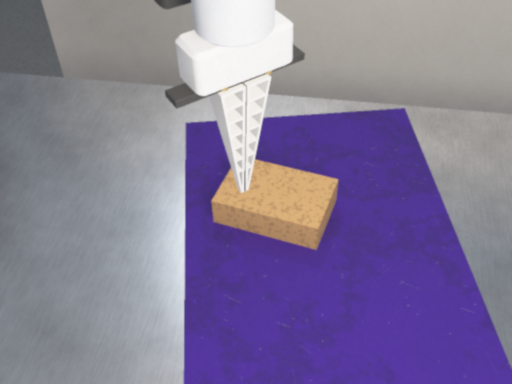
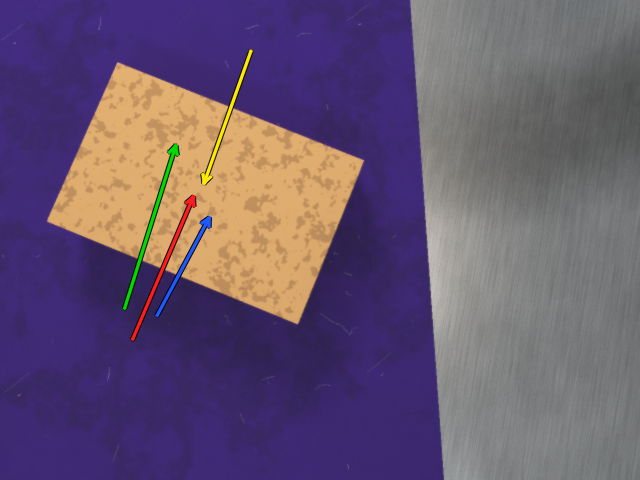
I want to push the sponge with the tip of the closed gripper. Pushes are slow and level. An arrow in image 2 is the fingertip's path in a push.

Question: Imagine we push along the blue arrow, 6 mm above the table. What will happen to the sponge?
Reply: It slides along with almost no turn.

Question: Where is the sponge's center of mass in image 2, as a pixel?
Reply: [213, 196]
